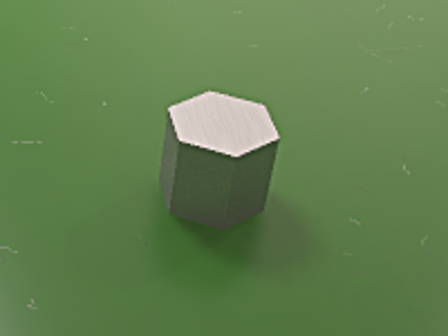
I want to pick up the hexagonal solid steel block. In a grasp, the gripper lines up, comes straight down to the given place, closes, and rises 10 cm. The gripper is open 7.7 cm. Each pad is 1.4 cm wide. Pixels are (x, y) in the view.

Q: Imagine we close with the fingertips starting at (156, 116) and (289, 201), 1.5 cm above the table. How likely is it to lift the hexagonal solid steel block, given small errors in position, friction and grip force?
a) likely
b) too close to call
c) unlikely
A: a
